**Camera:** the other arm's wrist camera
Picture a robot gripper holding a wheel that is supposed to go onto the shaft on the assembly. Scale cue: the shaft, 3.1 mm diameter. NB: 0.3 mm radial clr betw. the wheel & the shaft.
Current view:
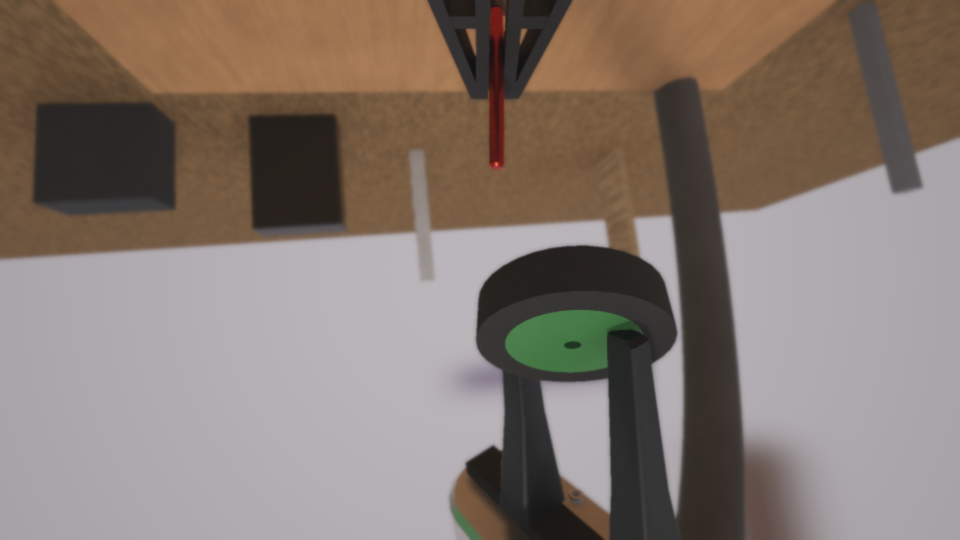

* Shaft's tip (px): (496, 167)
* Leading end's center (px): (568, 301)
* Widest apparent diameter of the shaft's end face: 10 px
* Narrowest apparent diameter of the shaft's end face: 4 px
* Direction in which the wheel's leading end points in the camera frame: [0.05, -0.80, 0.60]
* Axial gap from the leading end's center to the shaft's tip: 25.2 mm
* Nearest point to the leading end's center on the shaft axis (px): (497, 297)
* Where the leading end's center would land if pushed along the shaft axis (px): (565, 194)
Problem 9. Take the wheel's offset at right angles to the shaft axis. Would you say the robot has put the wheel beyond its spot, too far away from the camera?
Yes
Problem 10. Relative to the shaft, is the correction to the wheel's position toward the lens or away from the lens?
Toward the lens
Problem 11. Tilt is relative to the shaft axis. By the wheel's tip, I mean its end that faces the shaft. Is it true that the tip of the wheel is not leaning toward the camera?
Yes
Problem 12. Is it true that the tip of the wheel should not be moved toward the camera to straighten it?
No
